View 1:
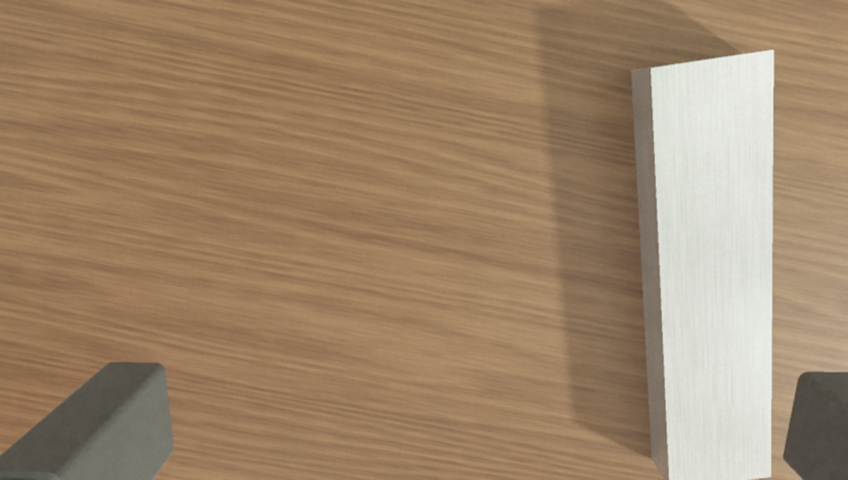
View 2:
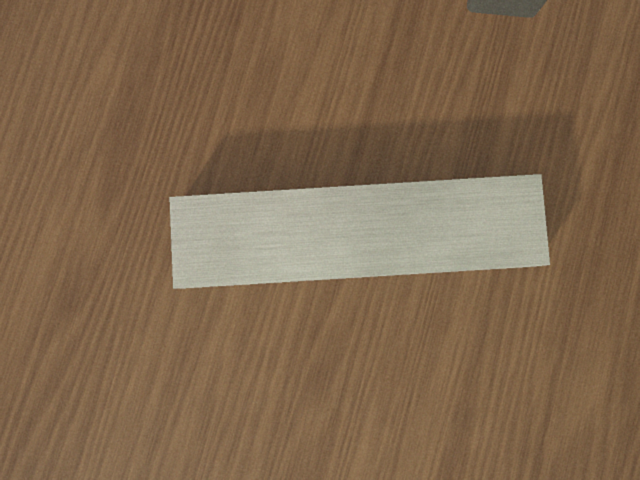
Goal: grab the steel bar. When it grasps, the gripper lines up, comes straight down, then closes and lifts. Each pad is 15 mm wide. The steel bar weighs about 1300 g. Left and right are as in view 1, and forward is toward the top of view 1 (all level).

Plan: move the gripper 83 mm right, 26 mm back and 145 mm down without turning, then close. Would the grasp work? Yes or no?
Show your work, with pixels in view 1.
Open fingertips: [515, 282] and [766, 286]
Their height above the table: 8 mm
Way in: clear.
The fingers overlap it by 13 mm from their tips.
Width at the pads: 44 mm
Once gripped, the pads press on it head-on.
Weight: about 1300 g
Center of mass: [704, 283], 2 mm horizontally from the middle of where it's gripped
The pads can hold that.
Answer: Yes

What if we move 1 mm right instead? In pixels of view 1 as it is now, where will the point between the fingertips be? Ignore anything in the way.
[483, 412]

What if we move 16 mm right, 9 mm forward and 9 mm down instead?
[561, 339]

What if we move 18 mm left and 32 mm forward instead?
[368, 231]

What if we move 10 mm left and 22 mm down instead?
[424, 355]

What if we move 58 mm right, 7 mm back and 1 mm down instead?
[805, 444]

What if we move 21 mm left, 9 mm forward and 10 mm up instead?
[347, 395]

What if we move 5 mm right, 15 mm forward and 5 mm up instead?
[515, 346]
